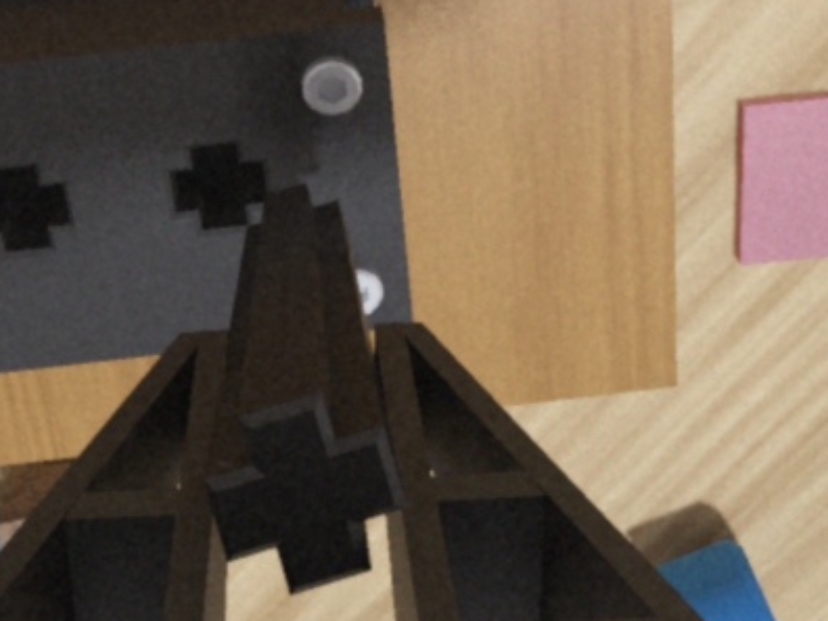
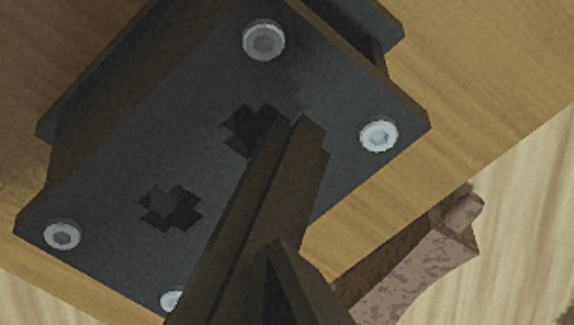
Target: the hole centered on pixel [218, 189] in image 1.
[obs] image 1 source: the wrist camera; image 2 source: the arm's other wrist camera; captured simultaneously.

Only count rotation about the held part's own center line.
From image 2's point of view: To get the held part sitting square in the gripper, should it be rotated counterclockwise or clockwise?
Clockwise
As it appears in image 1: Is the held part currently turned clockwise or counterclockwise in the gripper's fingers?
Counterclockwise
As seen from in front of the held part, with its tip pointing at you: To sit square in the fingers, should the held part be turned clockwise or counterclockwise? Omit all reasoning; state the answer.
Counterclockwise
